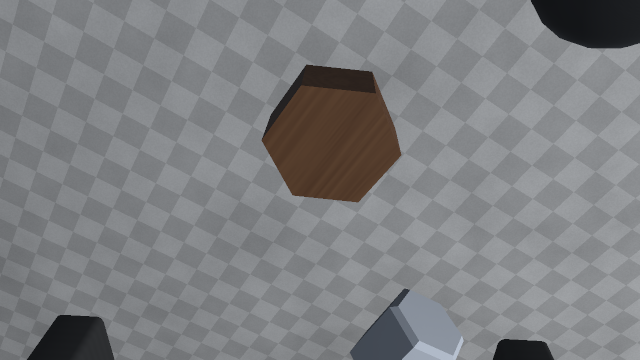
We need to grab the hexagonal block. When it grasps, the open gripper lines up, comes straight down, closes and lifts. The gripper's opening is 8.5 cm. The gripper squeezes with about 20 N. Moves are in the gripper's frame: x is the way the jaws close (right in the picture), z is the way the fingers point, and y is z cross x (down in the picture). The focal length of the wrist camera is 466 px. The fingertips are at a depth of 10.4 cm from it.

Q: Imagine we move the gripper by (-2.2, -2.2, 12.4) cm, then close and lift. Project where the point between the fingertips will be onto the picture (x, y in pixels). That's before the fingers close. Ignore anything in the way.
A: (272, 79)

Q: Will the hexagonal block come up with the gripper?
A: No
